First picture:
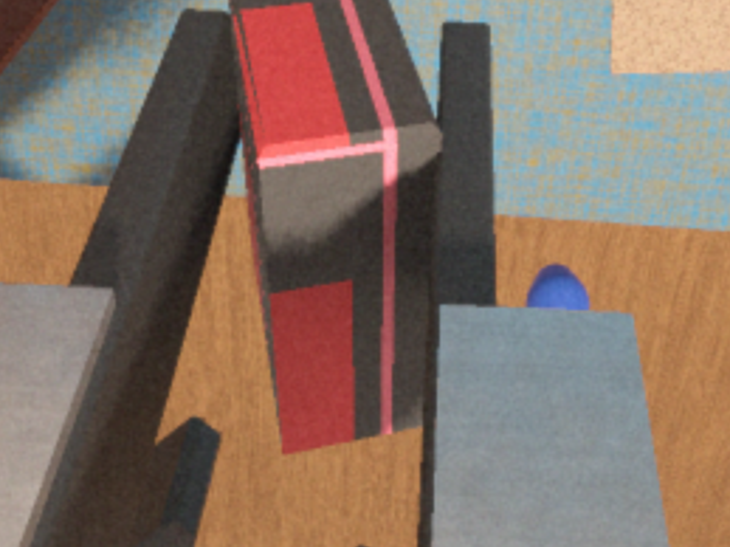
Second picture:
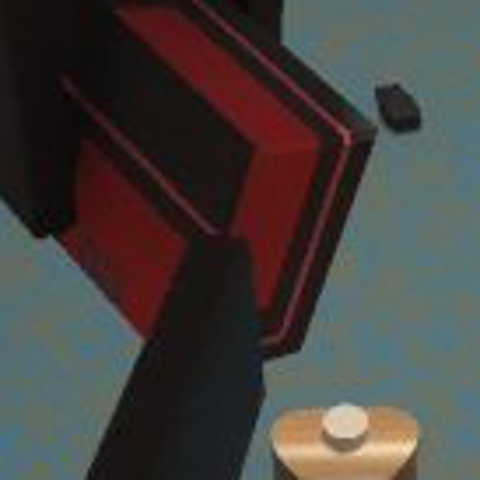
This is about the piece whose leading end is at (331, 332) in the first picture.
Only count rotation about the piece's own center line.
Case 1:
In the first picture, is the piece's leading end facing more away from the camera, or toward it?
Away
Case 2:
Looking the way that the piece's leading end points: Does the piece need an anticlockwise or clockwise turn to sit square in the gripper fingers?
Clockwise
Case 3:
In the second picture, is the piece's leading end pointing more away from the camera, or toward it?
Toward
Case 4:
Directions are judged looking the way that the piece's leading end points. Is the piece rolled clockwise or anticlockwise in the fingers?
Anticlockwise
